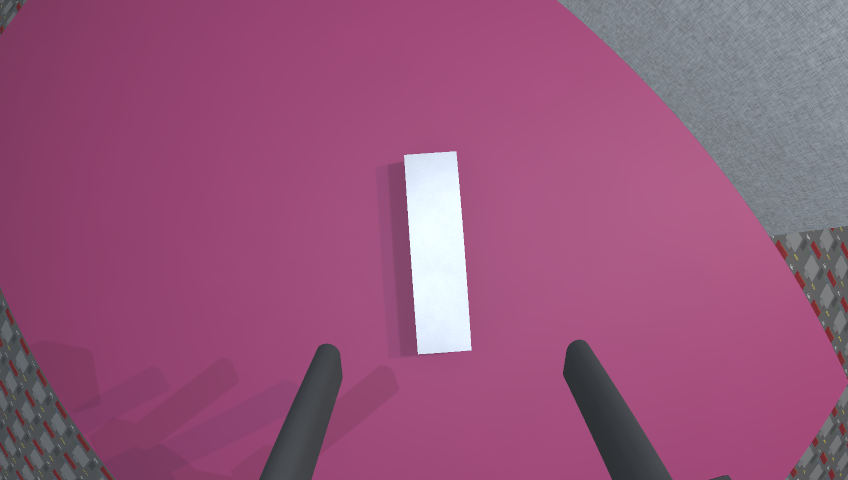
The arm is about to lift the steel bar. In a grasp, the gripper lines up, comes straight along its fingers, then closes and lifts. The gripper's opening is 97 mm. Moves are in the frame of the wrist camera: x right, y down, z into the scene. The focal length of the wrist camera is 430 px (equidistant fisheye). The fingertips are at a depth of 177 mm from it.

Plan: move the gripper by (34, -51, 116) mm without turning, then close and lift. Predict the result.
A finger hits the steel bar on the way in.

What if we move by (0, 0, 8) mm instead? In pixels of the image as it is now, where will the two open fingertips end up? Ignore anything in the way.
(344, 360) and (559, 356)

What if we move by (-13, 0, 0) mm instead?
(312, 363) and (536, 362)

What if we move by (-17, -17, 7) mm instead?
(306, 321) and (525, 320)

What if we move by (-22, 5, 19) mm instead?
(305, 362) and (507, 363)

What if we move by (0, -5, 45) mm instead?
(357, 332) and (538, 330)

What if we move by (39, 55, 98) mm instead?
(429, 401) and (568, 394)

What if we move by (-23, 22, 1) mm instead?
(295, 407) and (512, 409)

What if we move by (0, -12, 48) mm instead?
(357, 319) and (537, 316)
